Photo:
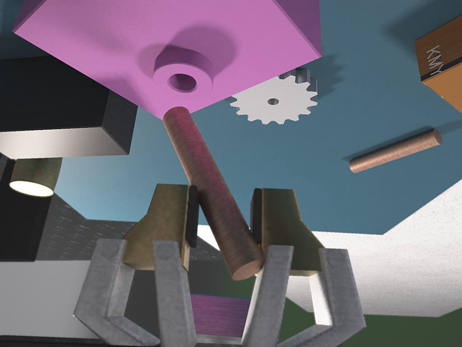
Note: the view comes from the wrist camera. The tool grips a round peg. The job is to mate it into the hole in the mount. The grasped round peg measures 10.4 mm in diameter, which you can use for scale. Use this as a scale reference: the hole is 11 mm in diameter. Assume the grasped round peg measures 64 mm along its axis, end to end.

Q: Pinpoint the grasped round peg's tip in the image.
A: (176, 117)

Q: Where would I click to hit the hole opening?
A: (182, 83)

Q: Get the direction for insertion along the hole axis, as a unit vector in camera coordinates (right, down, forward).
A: [0.06, -0.91, 0.41]

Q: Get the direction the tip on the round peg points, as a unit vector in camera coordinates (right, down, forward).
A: [-0.39, -0.73, 0.56]

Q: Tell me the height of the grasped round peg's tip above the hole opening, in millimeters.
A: 18

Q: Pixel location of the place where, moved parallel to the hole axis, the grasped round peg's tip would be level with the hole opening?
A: (181, 76)

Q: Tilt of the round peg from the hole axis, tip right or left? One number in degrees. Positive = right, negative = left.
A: -23

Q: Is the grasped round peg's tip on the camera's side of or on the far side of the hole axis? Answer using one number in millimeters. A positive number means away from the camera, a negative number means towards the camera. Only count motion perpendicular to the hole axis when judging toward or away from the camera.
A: -4

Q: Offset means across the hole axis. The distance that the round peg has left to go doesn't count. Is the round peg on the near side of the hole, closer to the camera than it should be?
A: Yes

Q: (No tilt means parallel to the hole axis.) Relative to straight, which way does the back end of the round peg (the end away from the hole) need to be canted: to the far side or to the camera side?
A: Far side

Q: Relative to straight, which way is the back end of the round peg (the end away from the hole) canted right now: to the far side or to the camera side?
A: Camera side

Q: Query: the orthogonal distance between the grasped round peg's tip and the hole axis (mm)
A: 4
